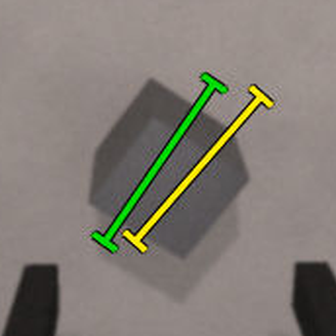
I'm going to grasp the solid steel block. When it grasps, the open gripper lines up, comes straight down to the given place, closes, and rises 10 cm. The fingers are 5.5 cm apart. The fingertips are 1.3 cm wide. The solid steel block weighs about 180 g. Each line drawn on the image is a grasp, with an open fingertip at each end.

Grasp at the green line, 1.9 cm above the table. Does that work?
Yes.
